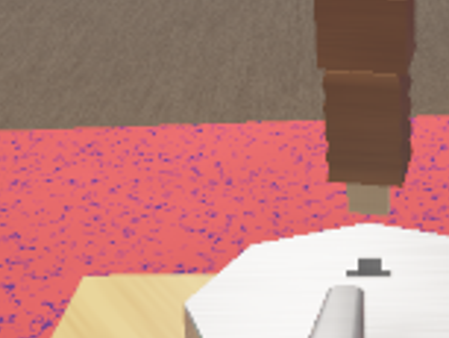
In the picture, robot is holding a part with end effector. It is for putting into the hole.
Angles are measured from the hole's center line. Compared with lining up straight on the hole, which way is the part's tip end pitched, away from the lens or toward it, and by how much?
Away from the lens, 10°
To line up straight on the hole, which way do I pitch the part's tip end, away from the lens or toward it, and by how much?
Toward the lens, 10°
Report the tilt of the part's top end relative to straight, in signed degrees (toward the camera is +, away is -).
+10°
